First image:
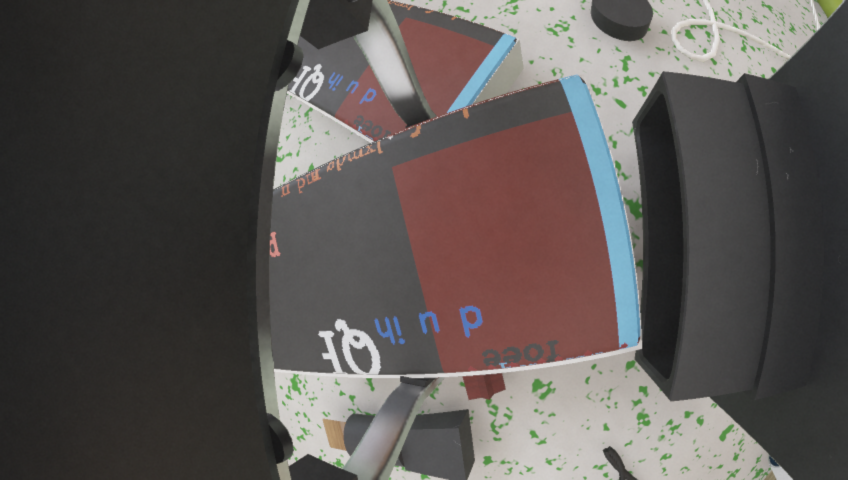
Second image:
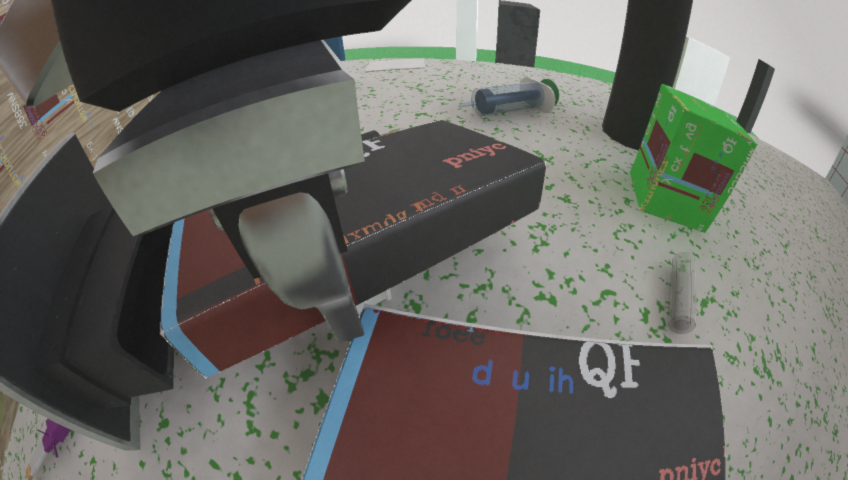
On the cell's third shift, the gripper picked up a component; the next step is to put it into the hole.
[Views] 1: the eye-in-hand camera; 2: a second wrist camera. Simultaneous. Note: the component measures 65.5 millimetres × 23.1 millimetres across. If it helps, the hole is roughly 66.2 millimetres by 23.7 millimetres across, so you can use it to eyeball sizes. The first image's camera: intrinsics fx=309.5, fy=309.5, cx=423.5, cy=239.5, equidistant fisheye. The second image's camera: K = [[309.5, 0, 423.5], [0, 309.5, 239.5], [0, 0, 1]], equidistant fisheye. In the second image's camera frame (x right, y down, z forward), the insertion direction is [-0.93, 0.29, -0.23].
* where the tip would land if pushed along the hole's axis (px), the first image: (657, 210)
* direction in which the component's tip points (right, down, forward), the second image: [-0.82, 0.39, -0.41]
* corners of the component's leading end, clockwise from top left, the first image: (582, 72), (641, 346), (623, 317), (575, 101)
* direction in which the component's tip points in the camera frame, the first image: [0.89, -0.22, -0.39]
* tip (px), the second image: (182, 284)
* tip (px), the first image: (615, 209)
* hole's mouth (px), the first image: (661, 235)
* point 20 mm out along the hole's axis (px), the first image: (587, 234)

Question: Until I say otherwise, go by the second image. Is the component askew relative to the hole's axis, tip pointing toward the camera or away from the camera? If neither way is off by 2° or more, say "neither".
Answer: toward

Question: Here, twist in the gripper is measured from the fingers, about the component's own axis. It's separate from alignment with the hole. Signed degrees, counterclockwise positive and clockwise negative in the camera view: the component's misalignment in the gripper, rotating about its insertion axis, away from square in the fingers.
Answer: -9°

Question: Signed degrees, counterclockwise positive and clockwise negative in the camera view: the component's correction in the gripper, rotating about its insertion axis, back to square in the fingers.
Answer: 9°

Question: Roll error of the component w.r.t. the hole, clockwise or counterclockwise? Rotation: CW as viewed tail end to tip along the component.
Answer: clockwise

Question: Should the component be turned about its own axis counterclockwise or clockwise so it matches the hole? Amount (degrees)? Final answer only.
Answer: 9° counterclockwise
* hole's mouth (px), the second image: (157, 276)
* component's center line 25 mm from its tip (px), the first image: (521, 231)

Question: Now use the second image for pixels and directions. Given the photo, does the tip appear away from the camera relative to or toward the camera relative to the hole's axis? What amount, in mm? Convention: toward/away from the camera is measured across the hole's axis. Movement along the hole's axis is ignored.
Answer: 3.4 mm toward

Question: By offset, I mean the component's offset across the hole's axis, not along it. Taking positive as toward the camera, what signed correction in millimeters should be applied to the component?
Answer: -3.4 mm
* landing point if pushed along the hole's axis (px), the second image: (157, 293)

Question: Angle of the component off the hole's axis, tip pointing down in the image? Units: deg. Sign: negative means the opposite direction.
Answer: +6

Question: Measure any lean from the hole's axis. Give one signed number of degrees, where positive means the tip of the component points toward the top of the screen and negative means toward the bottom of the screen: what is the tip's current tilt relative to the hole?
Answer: -6
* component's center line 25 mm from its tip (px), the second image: (244, 254)
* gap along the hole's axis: 12.0 mm
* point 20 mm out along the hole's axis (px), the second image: (199, 260)
